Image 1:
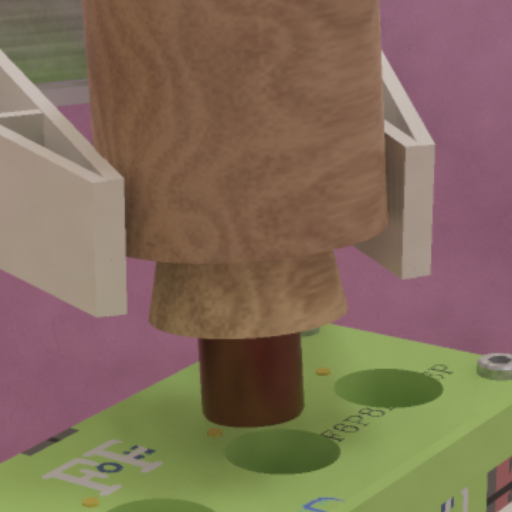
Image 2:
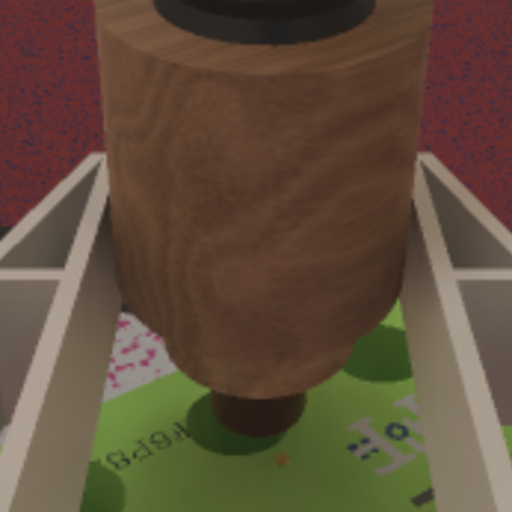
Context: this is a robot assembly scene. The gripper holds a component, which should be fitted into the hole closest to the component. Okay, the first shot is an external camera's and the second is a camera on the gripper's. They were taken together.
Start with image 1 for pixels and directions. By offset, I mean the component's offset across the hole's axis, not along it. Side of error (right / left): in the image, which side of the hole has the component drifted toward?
Left

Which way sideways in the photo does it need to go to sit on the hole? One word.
right

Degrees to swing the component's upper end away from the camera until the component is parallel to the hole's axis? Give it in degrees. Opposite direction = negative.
-5

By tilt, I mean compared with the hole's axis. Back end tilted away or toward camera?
away

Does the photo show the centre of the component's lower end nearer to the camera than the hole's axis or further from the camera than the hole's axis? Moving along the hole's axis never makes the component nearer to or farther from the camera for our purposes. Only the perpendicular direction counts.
Further

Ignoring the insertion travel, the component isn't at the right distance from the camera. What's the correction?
Bring it closer to the camera.

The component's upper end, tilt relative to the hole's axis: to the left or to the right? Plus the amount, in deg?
Left, 3 deg

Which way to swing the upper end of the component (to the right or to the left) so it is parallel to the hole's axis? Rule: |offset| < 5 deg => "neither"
neither
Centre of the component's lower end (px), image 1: (253, 412)
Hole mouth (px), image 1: (281, 451)
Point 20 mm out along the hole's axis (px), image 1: (281, 295)
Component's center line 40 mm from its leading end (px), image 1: (234, 85)
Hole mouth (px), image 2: (237, 419)
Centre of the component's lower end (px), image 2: (258, 404)
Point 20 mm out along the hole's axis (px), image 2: (235, 294)
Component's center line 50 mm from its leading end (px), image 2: (263, 55)
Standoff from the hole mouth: 0.0046 m
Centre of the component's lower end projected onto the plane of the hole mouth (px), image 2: (258, 431)
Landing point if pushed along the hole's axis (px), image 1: (253, 447)
